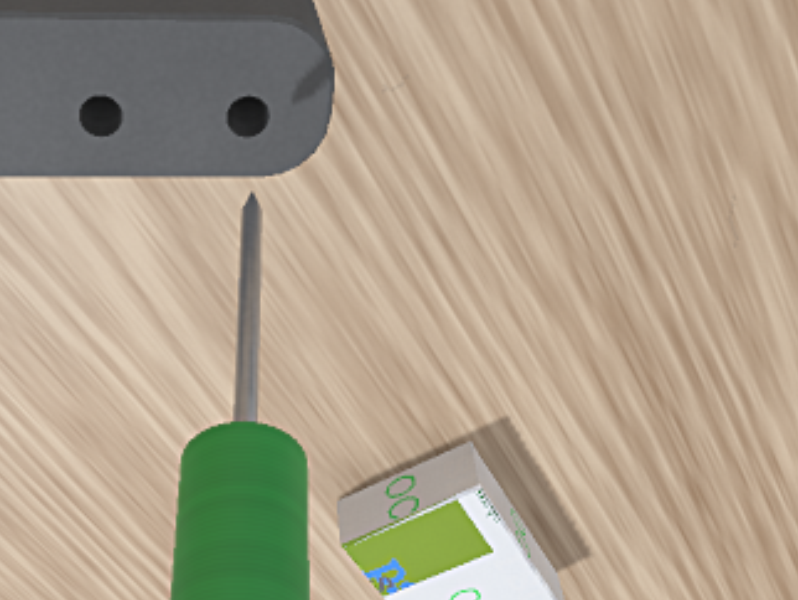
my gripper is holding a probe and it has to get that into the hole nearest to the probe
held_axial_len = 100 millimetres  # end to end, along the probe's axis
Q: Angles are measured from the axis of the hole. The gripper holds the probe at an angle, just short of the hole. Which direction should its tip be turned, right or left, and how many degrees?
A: Left, 7 degrees
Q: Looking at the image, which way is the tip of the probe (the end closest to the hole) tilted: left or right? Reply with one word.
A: right
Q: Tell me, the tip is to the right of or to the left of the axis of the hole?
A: left
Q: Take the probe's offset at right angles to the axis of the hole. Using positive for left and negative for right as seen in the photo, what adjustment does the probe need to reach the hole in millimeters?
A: -1.1 mm
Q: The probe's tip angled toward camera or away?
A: toward
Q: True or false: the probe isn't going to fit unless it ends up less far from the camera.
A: True
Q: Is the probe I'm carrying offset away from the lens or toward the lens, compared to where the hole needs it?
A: It's offset away from the lens.
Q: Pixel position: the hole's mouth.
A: x=248, y=116
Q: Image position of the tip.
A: x=252, y=193
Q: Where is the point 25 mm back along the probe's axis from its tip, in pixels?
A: x=247, y=352
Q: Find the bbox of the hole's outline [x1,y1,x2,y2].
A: [226, 96, 269, 137]
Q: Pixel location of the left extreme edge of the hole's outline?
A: x=226, y=121
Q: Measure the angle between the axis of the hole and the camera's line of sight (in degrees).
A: 26
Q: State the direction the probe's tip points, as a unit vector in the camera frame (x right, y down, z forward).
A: [0.03, -0.78, 0.62]
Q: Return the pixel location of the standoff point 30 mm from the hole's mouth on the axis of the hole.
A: x=276, y=265
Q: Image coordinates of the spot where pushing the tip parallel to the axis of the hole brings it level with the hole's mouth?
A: x=244, y=150
